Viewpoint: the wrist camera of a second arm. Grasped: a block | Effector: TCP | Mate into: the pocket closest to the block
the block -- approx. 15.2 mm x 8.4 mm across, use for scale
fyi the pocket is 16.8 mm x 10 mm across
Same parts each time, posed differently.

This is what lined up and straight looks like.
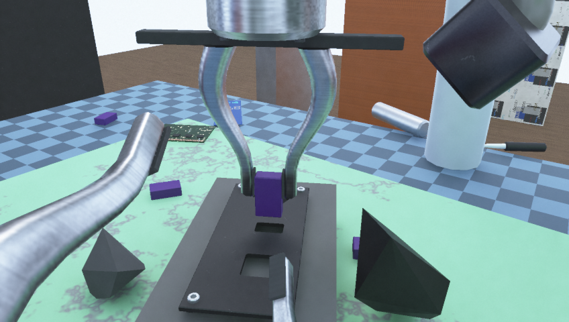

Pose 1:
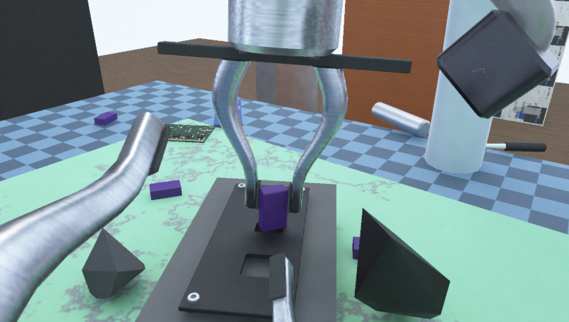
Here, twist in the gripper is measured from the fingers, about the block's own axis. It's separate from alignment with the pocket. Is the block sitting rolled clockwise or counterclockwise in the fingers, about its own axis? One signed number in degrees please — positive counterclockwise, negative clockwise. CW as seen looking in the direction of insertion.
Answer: 29
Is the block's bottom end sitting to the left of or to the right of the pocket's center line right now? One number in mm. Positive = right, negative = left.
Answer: 2
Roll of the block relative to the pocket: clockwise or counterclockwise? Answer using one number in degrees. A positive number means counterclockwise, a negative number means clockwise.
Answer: 29
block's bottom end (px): (272, 226)
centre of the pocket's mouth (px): (269, 227)
